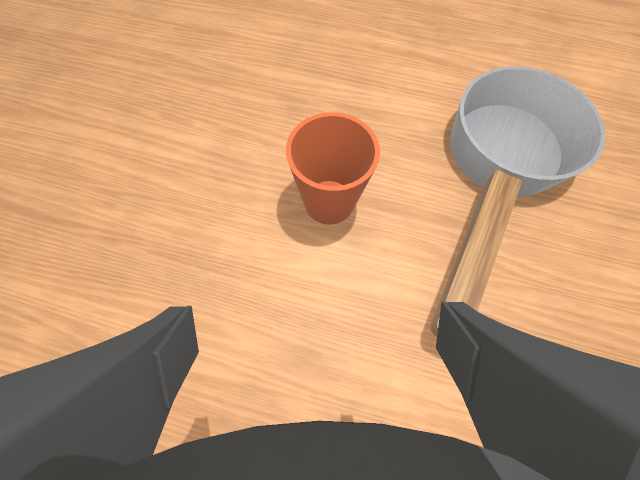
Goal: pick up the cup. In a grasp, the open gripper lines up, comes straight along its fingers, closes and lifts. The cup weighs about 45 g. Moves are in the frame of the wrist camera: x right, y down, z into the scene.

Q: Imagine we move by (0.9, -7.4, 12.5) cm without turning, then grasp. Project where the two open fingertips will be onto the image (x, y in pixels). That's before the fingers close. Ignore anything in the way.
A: (277, 173) and (384, 172)

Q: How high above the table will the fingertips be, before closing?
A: 6.7 cm

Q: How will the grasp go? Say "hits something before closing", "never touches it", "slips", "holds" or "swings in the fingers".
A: holds

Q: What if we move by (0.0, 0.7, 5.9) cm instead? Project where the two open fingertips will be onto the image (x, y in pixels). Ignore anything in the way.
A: (242, 309) and (394, 306)

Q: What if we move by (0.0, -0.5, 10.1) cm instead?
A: (258, 276) and (378, 274)

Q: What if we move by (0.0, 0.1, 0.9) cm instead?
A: (206, 323) and (428, 320)

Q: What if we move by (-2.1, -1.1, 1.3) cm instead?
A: (148, 287) and (363, 283)

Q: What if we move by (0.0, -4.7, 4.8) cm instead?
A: (236, 196) and (399, 194)

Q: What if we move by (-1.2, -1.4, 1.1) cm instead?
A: (171, 280) and (391, 276)

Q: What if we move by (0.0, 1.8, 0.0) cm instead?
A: (195, 388) and (438, 383)
